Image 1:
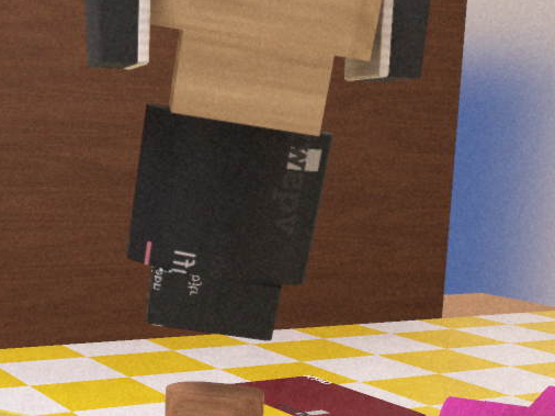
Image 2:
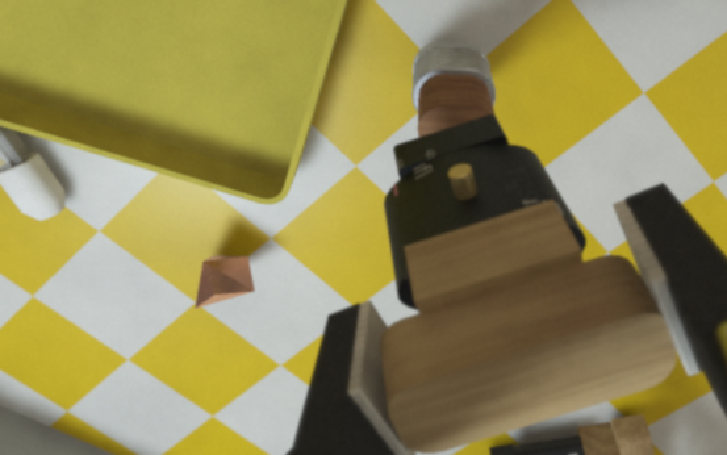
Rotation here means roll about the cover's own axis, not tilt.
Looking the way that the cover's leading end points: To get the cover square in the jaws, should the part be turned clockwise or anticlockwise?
Anticlockwise
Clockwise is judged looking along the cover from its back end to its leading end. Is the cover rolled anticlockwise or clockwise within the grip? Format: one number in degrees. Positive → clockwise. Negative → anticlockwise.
10
